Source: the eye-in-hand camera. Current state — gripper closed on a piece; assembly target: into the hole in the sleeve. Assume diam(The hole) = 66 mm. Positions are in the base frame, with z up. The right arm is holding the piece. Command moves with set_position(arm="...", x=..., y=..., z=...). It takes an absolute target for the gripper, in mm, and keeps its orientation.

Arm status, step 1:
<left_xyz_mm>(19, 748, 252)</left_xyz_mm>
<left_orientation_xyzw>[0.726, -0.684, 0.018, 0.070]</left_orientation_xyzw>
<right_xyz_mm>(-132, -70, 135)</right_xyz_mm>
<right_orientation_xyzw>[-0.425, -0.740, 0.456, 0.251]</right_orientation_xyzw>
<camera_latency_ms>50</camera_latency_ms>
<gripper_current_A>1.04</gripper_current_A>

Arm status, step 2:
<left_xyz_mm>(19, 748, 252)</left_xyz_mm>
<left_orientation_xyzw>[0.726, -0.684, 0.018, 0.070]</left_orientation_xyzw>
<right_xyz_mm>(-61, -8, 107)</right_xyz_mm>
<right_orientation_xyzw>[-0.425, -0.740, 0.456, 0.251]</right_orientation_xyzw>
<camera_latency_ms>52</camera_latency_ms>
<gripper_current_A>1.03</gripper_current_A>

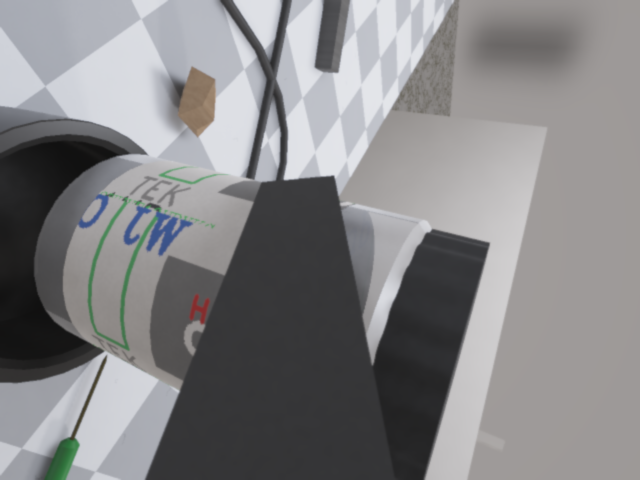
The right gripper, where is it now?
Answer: (-61, -8, 107)
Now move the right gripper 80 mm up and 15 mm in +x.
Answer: set_position(arm="right", x=-46, y=-8, z=187)
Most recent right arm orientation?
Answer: [-0.425, -0.740, 0.456, 0.251]
